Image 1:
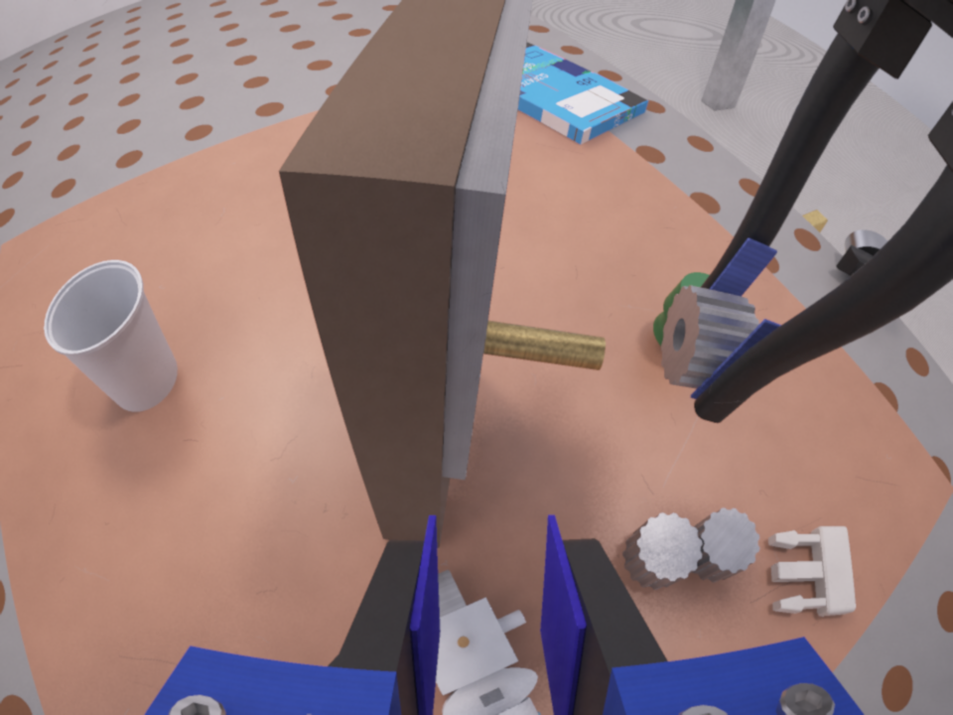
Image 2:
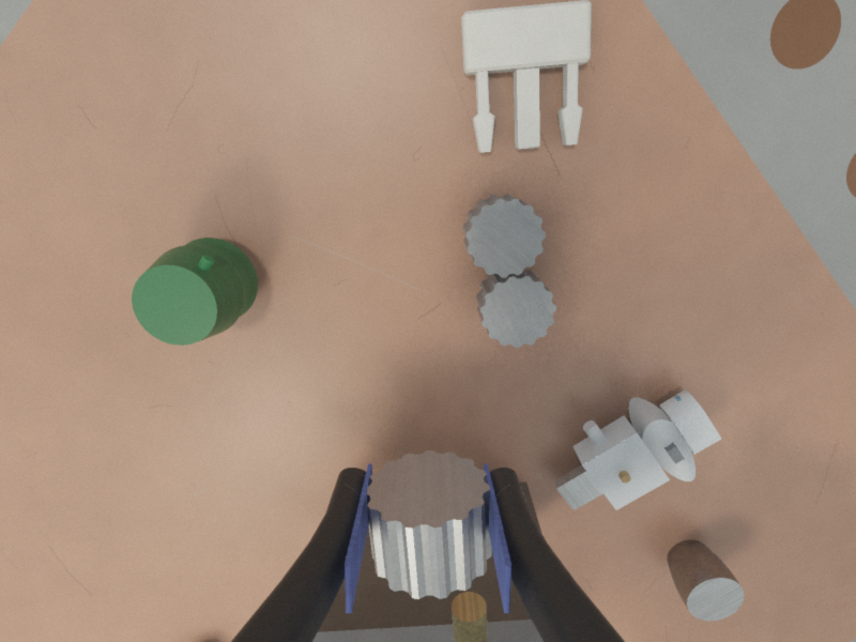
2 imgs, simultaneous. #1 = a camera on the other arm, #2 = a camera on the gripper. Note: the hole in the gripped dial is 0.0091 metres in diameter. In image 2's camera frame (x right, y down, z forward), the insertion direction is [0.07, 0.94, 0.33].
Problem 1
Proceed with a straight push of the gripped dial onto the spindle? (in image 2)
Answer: No. Move the gripped dial 8 mm right and 3 mm away from the camera. Then slide it straight on.

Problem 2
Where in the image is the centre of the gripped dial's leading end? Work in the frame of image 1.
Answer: (679, 334)

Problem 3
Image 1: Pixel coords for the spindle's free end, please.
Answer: (601, 353)

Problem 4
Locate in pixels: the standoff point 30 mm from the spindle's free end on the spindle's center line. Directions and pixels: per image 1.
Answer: (704, 369)

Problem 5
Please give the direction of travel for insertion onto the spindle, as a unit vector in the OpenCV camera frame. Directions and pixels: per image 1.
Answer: [-0.99, -0.14, 0.01]

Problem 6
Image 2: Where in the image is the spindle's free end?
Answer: (468, 606)

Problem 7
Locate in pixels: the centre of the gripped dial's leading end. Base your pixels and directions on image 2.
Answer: (432, 550)

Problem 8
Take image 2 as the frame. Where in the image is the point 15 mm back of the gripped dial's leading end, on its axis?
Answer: (427, 495)

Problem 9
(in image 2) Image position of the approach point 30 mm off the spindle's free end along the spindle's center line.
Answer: (462, 508)

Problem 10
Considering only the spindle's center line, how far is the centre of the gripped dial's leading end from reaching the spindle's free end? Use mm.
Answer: 22 mm

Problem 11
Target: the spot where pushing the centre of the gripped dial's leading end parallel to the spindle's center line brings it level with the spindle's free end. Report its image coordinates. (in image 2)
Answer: (438, 620)

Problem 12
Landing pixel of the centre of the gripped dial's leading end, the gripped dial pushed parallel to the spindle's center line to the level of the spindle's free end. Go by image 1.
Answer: (603, 322)

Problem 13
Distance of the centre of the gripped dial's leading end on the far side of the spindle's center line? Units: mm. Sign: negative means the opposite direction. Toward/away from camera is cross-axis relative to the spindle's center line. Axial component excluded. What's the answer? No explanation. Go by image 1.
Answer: 2

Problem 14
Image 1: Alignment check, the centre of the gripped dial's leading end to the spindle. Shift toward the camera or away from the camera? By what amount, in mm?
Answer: toward, 2 mm
